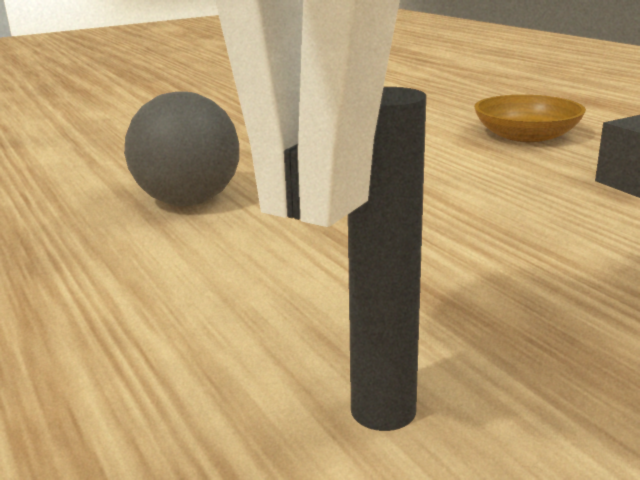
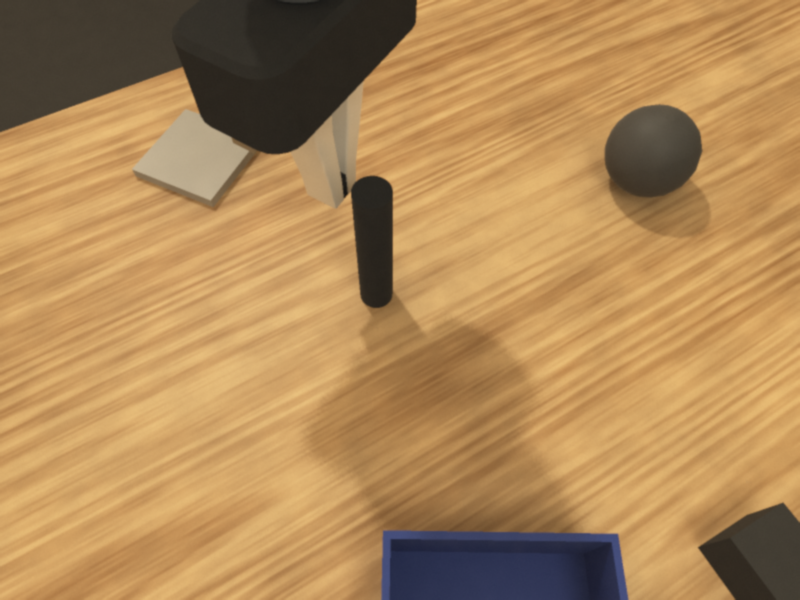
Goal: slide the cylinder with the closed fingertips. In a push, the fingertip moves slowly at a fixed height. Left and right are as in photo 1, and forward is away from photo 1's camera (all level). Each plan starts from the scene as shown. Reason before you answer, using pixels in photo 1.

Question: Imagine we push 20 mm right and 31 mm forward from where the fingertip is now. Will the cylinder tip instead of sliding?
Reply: Center of mass: [384, 268]
Path: [315, 205] to [377, 166]
The push is 91 mm up, and the edge of the base is 12 mm past the center of mass.
Tipping takes table friction over about 0.1, and most tables have more.
Answer: Yes

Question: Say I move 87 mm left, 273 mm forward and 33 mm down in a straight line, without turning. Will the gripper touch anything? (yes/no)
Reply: Path of the gripper's tip: [315, 205] to [184, 97]
Height above the table: 91 mm to 58 mm
After 18 mm, a finger hits the cylinder at [353, 102].
Answer: yes
